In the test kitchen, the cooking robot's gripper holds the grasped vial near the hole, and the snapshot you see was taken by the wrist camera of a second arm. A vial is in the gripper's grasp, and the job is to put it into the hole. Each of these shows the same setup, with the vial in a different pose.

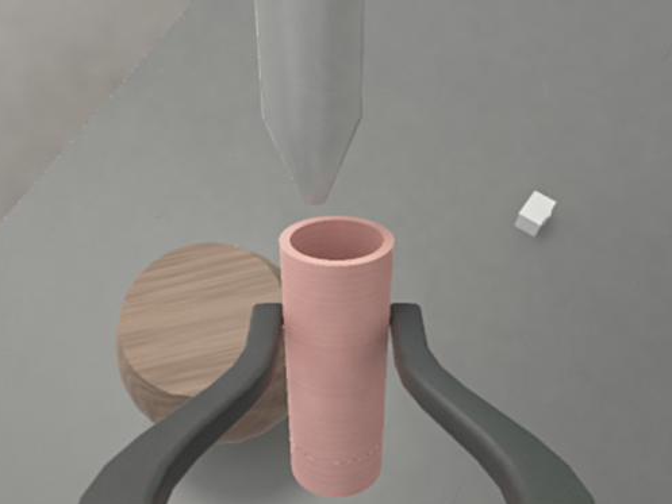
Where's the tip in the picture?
[314, 200]

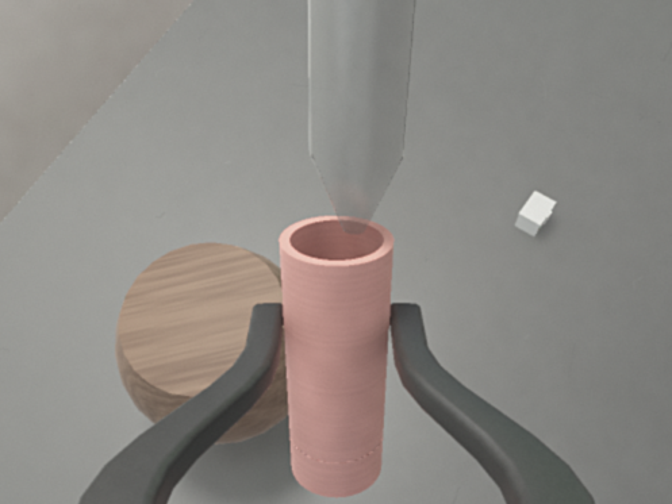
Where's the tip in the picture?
[353, 229]

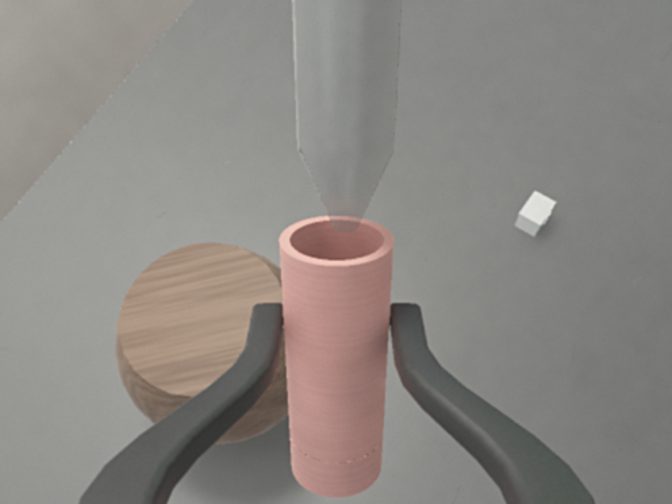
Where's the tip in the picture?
[345, 227]

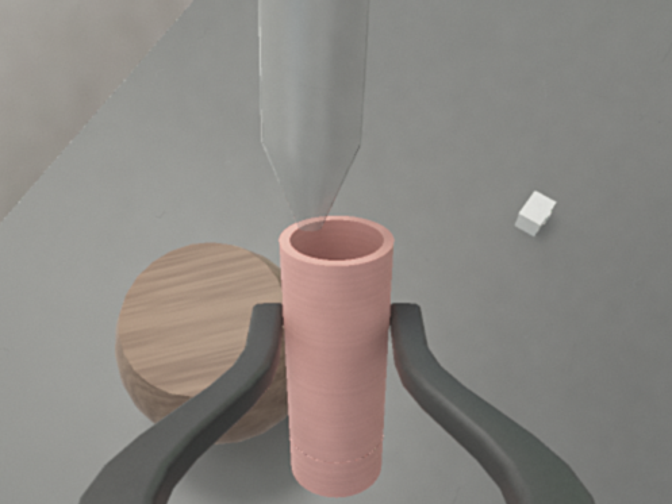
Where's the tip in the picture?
[309, 227]

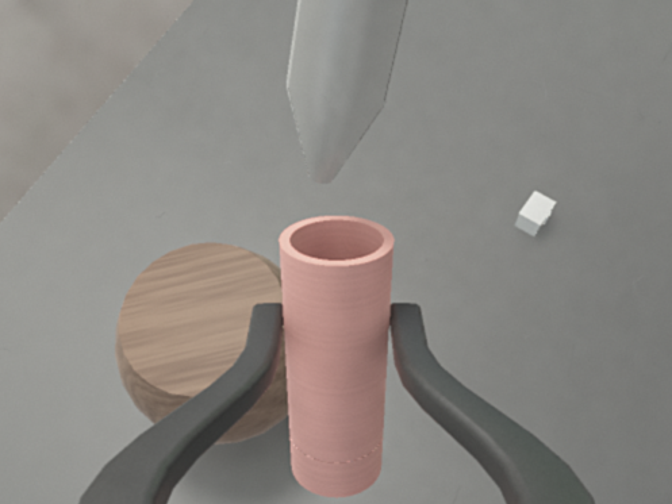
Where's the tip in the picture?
[320, 179]

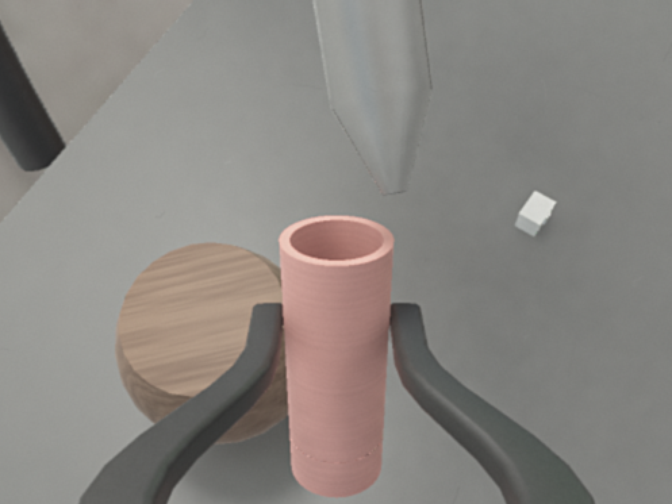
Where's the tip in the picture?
[395, 193]

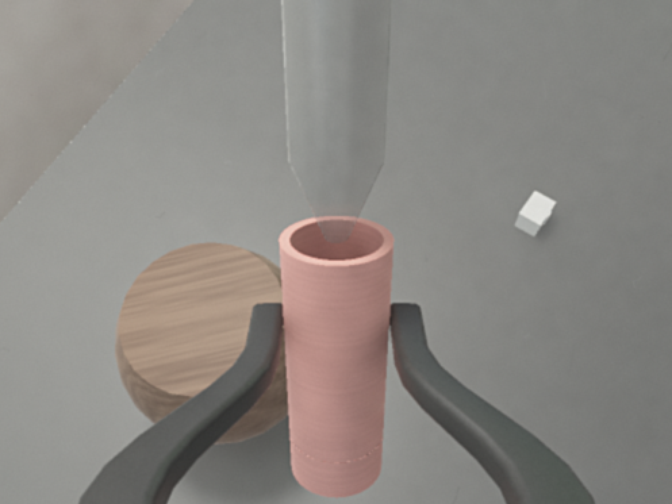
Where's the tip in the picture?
[336, 238]

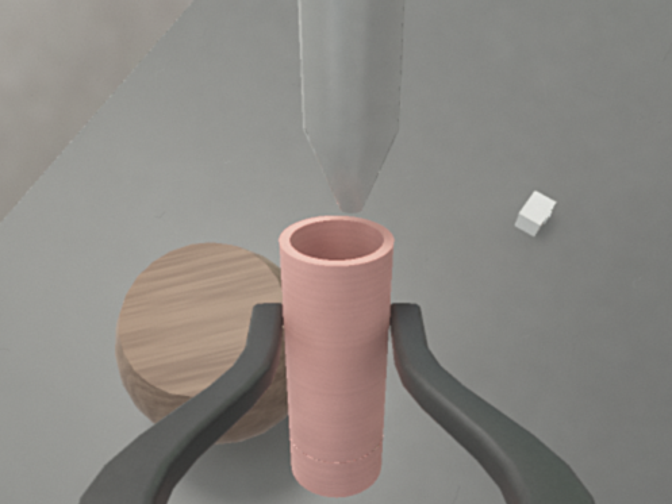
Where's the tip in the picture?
[351, 208]
